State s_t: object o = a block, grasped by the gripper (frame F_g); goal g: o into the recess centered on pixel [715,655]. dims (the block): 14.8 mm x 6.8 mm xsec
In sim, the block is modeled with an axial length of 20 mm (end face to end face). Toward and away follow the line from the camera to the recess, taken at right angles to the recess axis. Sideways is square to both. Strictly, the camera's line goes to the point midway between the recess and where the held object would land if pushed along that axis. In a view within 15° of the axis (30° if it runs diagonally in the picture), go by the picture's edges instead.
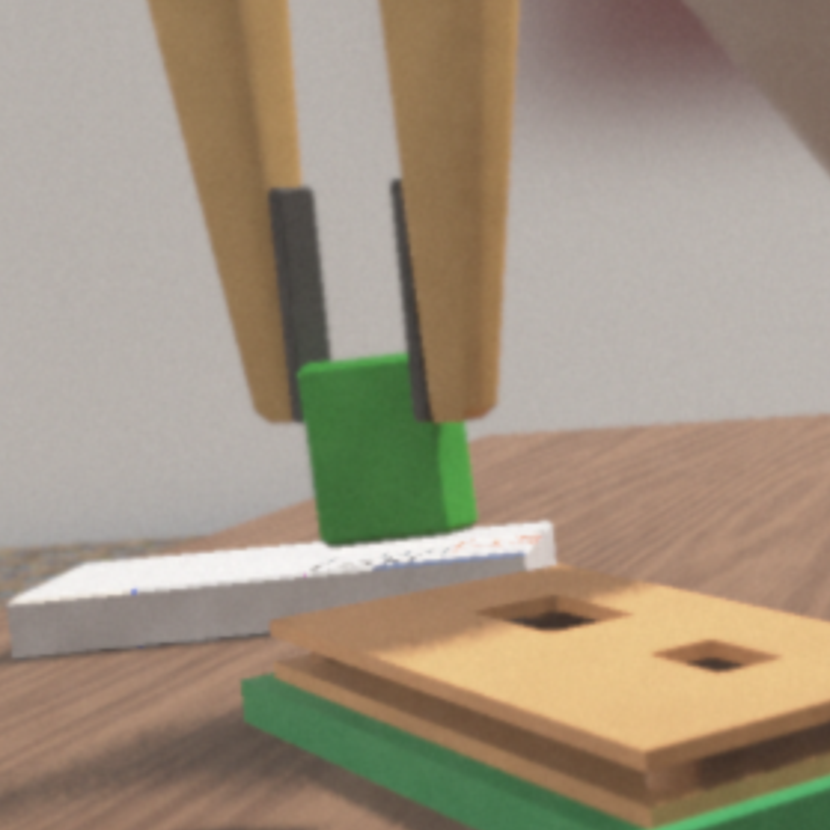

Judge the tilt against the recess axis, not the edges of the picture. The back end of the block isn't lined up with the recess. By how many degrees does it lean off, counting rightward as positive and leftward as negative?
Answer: -1.8°

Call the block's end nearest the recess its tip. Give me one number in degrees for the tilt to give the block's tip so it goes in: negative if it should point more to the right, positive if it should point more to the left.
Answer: +1.8°

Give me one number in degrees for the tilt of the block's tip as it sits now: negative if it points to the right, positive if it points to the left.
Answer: -1.8°

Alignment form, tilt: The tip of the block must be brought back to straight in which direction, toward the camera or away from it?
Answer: The tip must be brought back 4.9° away from the camera.

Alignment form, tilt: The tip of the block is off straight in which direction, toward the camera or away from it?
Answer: The tip is off straight by 4.9° toward the camera.

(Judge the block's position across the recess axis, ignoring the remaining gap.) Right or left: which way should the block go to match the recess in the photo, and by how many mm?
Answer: Right, 31.2 mm

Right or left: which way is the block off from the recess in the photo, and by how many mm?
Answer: Left, 31.2 mm

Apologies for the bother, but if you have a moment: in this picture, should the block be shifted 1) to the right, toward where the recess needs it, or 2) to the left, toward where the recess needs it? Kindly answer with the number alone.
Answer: 1
